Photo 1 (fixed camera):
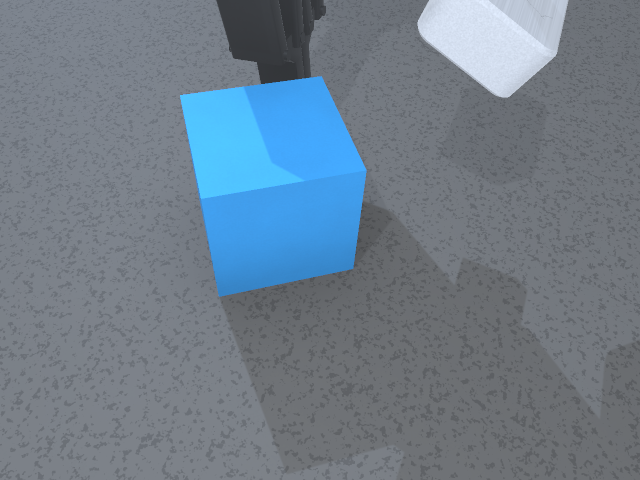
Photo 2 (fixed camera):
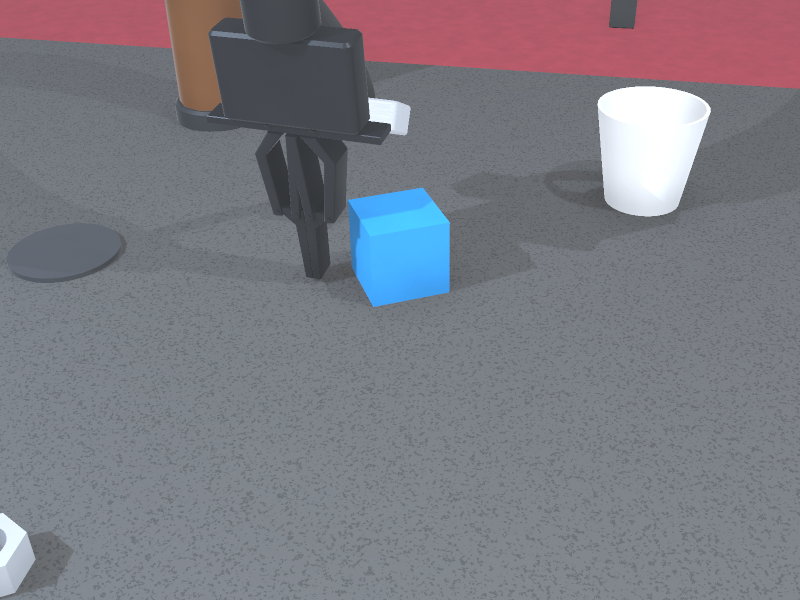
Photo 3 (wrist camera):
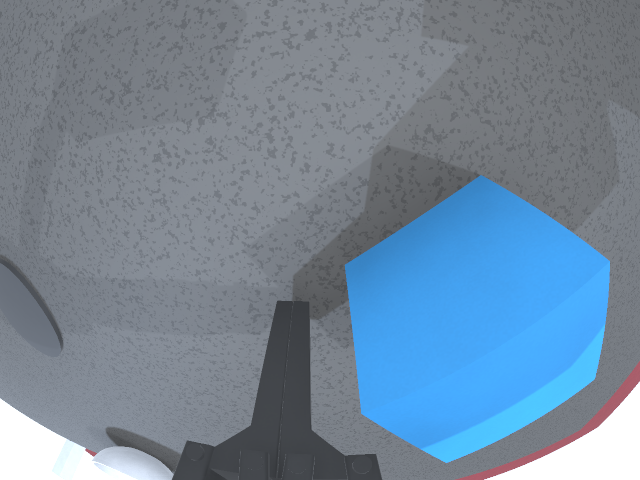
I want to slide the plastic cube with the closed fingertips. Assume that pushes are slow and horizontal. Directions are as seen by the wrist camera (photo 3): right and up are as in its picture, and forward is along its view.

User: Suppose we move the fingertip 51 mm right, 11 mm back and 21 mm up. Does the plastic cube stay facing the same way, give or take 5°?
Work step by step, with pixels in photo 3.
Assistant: The push goes from [294, 319] to [434, 267].
In photo 3, it goes mostly right.
The center of mass is at [476, 326]. Projected to the push's height, it's at [452, 284].
The push's line passes above the center of mass.
Pushing right, above the center of mass, turns it clockwise.
Answer: No.

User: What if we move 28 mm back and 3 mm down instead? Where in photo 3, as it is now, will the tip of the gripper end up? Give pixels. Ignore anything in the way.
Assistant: [286, 354]
